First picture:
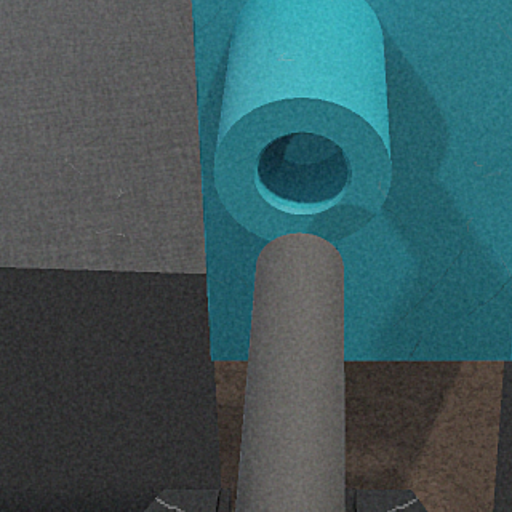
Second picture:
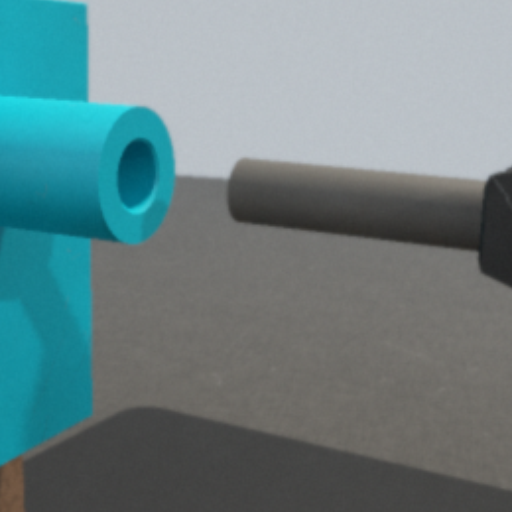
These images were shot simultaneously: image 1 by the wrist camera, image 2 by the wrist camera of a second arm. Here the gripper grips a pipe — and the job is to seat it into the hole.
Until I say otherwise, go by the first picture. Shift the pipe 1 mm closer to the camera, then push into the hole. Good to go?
Yes. It's already straight, so go ahead.
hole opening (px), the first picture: x=302, y=174
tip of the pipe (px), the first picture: x=299, y=268
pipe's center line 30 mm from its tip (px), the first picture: x=292, y=466
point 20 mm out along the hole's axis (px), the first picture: x=298, y=274
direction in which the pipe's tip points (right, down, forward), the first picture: [0.00, -0.48, 0.88]
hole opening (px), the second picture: x=139, y=175
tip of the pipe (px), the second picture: x=242, y=190
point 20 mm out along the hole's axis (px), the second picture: x=252, y=187
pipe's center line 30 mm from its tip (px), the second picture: x=433, y=210
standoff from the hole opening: 18 mm
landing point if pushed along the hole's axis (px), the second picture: x=139, y=179
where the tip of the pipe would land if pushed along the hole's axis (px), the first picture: x=303, y=177
